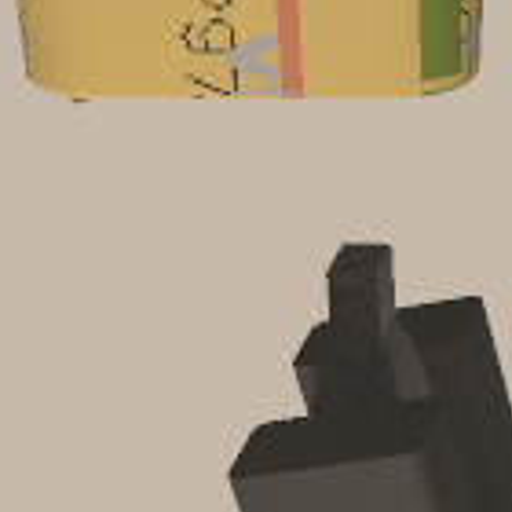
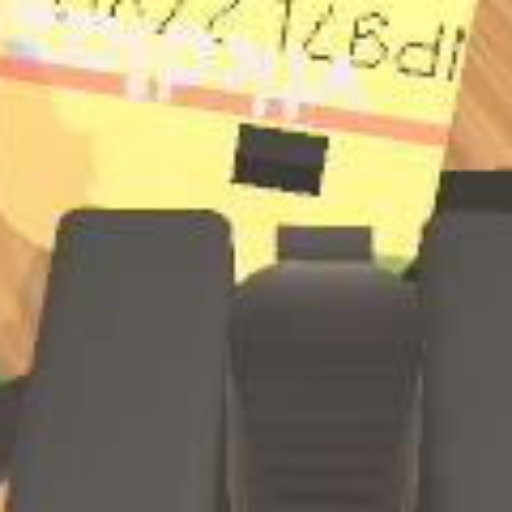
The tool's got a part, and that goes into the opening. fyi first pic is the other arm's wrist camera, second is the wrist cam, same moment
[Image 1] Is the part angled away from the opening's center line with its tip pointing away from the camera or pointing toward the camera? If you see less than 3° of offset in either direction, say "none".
none

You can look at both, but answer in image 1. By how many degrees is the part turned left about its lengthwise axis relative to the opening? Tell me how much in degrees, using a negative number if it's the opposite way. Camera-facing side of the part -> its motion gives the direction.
9

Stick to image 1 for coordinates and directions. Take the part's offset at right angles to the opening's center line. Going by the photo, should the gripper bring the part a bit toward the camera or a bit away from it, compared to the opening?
A bit away from the camera, 2.9 mm.

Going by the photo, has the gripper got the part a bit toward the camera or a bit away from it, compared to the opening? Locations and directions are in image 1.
A bit toward the camera, 2.9 mm.

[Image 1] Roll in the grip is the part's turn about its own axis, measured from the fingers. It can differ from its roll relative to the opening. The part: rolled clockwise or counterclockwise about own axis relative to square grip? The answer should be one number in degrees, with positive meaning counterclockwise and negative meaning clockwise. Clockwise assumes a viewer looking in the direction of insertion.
0

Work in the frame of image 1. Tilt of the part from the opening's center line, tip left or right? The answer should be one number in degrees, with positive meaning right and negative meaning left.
-1

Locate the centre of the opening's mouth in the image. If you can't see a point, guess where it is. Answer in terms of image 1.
[353, 55]

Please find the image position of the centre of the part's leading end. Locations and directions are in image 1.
[359, 256]

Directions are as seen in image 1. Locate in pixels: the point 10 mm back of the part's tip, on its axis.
[367, 381]

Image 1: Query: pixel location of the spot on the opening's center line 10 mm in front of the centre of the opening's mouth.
[358, 190]

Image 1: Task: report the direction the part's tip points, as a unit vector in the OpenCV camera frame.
[-0.02, -0.88, -0.48]

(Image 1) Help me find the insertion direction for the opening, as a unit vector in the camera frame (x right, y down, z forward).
[0.00, -0.87, -0.49]

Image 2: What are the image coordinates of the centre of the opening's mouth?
[279, 160]

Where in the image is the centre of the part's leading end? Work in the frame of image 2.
[323, 254]

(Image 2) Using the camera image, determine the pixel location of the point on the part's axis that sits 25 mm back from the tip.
[323, 480]

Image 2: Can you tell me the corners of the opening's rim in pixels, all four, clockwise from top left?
[239, 122], [329, 136], [319, 196], [230, 183]

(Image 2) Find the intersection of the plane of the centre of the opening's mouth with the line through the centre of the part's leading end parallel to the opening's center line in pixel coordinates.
[324, 168]

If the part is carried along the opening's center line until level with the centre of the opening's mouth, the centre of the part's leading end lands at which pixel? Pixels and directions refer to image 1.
[351, 67]
